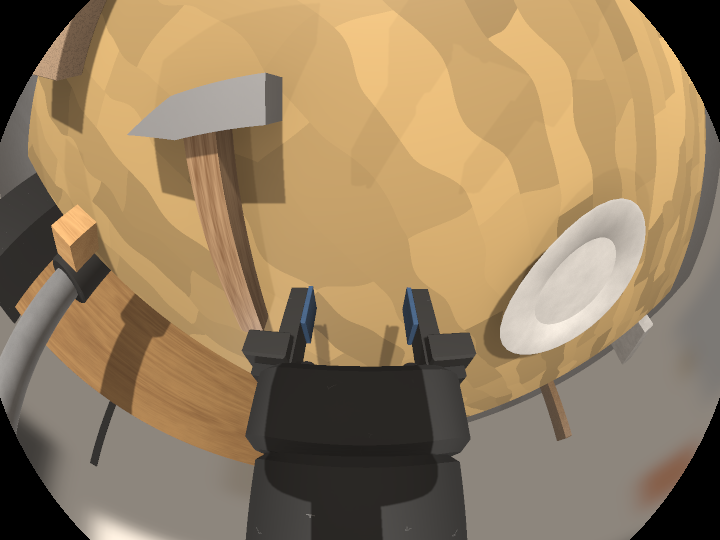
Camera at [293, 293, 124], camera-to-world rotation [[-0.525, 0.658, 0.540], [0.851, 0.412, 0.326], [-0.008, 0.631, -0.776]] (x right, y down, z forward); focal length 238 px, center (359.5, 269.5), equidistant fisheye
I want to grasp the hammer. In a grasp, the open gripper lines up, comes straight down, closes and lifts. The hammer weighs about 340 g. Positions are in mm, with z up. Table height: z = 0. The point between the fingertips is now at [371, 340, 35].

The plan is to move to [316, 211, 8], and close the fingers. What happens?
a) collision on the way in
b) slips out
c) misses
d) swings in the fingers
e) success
a
